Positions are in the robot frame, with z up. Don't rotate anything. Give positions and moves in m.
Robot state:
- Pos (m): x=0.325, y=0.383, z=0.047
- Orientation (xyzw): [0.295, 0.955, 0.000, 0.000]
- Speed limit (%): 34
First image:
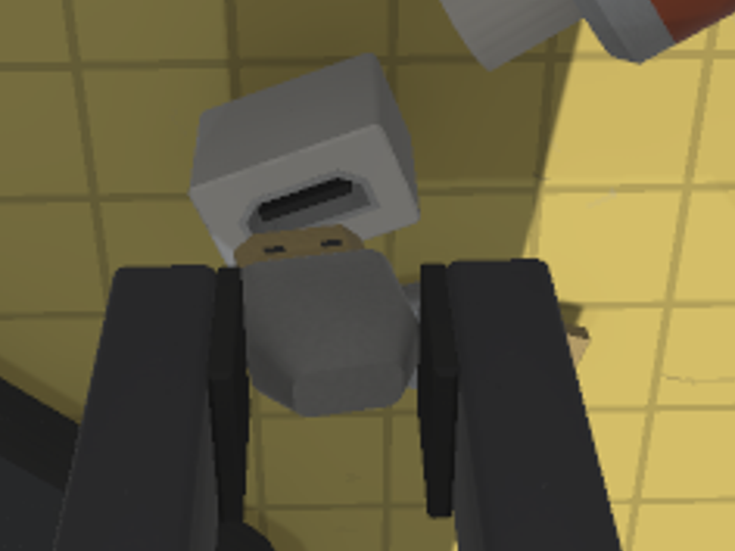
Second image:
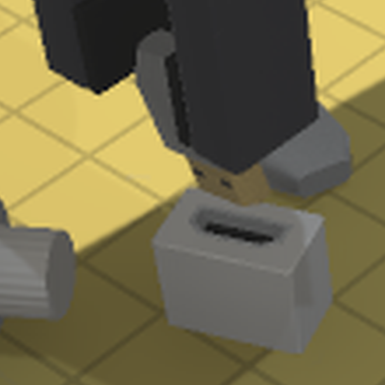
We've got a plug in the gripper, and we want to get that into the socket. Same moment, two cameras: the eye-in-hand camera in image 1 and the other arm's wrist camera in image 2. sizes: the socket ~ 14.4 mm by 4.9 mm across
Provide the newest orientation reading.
[0.295, 0.955, 0.000, 0.000]
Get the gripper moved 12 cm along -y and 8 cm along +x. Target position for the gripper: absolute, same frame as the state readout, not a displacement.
x=0.405, y=0.263, z=0.047
